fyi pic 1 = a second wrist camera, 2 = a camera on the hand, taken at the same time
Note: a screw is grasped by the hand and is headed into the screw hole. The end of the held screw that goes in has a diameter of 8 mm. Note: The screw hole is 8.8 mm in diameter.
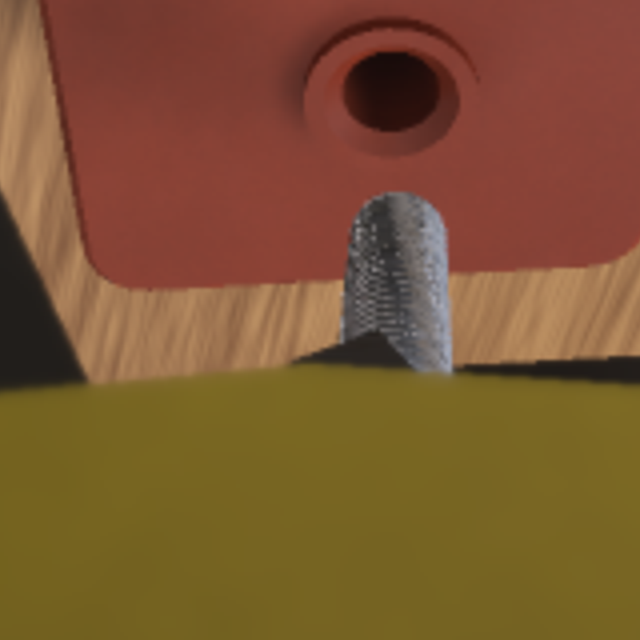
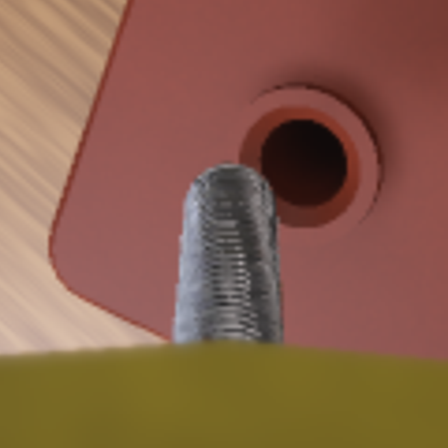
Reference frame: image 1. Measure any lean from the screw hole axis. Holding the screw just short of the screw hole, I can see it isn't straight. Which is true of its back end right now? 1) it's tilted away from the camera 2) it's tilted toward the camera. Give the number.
2
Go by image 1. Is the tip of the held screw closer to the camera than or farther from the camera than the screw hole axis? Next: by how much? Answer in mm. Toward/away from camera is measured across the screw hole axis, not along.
2 mm farther
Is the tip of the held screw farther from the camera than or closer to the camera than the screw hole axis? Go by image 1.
farther
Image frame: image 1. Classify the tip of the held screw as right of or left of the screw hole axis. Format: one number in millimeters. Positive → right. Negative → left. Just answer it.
0
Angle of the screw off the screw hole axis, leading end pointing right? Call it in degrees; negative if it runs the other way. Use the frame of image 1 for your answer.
2
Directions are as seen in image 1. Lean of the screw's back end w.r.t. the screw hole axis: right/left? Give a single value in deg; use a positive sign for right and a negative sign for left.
-2
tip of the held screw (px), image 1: (397, 234)
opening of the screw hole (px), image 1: (391, 102)
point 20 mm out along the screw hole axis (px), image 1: (398, 249)
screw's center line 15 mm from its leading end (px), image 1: (395, 310)
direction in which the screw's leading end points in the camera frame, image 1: [0.01, -0.23, 0.97]
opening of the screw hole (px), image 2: (299, 167)
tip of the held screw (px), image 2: (230, 204)
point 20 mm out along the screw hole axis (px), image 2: (235, 225)
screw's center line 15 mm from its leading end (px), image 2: (229, 273)
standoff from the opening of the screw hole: 16 mm
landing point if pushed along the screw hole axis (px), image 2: (281, 159)
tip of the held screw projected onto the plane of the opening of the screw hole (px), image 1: (392, 119)
